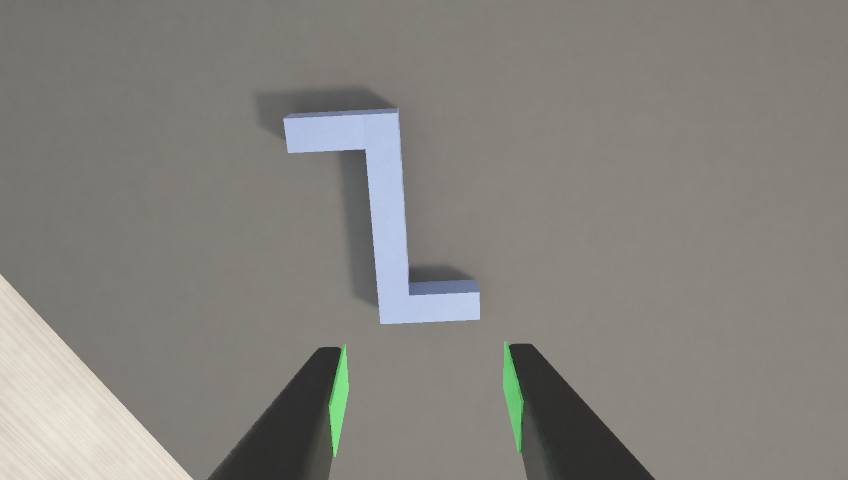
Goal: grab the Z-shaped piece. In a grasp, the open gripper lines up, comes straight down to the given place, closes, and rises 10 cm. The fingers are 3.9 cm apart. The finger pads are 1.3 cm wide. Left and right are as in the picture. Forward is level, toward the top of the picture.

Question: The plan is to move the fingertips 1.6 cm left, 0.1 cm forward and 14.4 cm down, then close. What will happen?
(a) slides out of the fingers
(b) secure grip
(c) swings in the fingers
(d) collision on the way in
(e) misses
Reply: b
